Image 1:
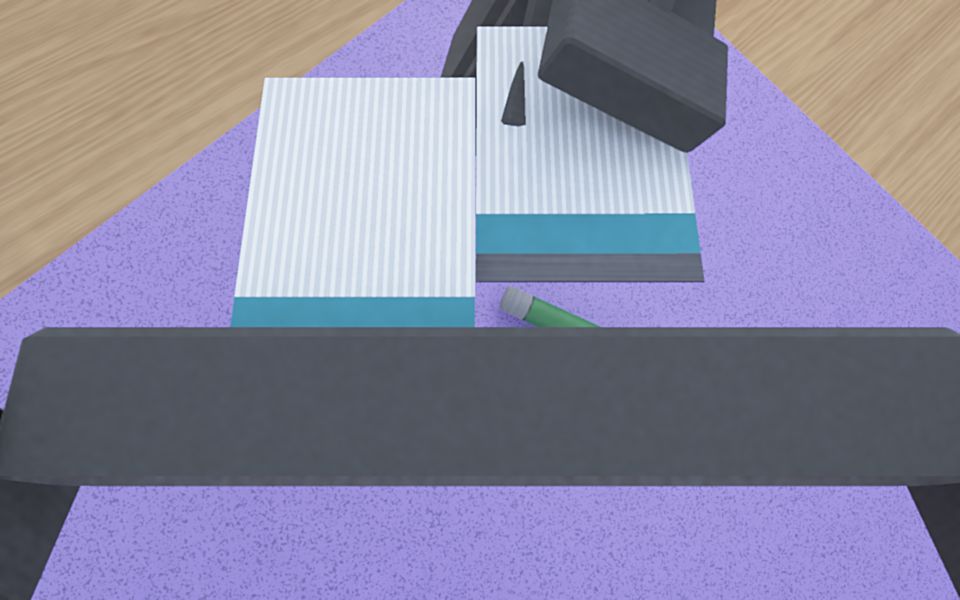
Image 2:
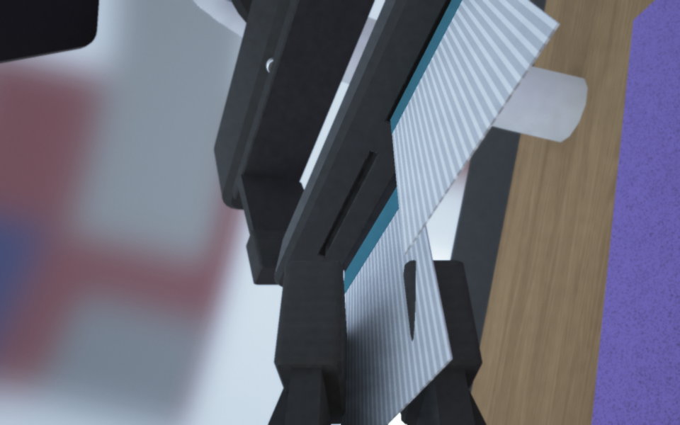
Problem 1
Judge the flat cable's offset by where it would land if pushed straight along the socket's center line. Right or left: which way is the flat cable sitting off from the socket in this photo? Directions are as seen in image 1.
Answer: left

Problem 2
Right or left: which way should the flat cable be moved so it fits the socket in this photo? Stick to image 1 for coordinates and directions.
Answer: right

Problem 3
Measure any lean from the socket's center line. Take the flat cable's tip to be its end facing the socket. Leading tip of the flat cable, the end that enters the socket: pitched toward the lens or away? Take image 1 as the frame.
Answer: Toward the lens

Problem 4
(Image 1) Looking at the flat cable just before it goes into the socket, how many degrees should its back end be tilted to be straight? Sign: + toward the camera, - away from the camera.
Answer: +2°

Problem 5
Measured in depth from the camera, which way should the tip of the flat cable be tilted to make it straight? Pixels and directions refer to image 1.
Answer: Away from the camera

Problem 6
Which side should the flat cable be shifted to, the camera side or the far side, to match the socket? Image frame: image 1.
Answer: The camera side, 1.1 mm.

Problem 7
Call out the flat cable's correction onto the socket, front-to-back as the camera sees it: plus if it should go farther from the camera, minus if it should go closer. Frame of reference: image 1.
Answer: -1.1 mm
